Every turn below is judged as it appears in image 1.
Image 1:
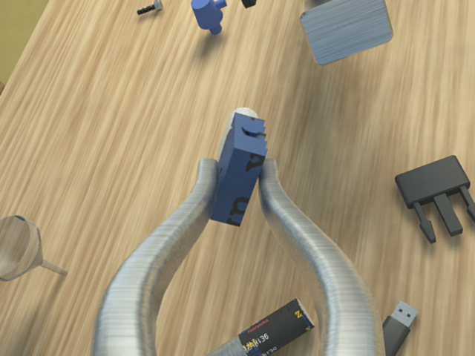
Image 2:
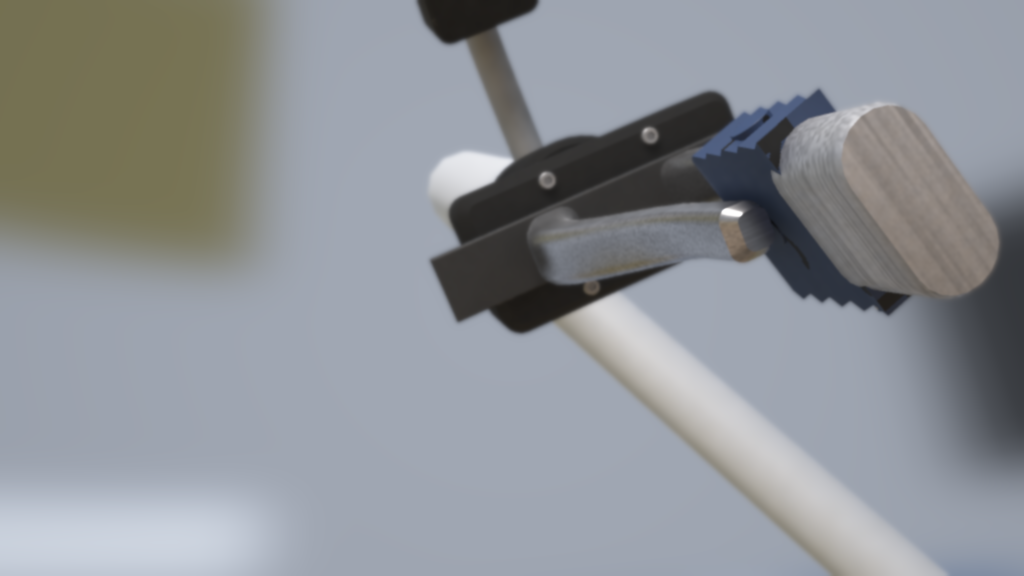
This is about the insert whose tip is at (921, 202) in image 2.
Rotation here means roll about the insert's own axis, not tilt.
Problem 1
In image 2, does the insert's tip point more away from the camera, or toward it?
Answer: Toward

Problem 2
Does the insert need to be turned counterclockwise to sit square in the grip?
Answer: Yes

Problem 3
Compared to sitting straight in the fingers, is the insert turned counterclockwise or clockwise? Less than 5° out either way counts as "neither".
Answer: Clockwise
